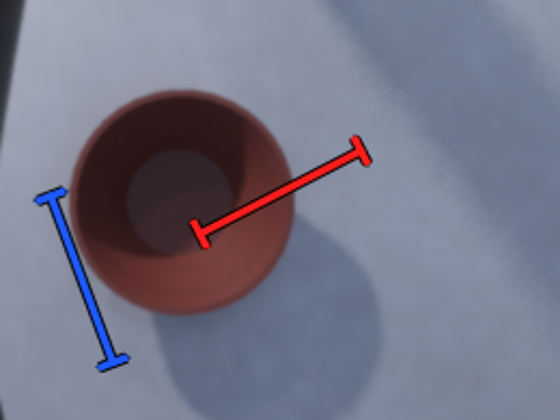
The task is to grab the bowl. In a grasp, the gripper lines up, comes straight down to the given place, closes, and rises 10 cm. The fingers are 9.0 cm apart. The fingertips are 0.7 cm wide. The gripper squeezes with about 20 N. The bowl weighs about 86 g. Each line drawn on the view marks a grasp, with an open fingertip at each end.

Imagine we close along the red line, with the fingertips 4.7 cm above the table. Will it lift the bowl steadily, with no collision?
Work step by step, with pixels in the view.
Open fingertips: (199, 234) and (360, 150)
Way in: clear.
Between the pads: nothing. They close 0.3 cm short of it.
Answer: No.
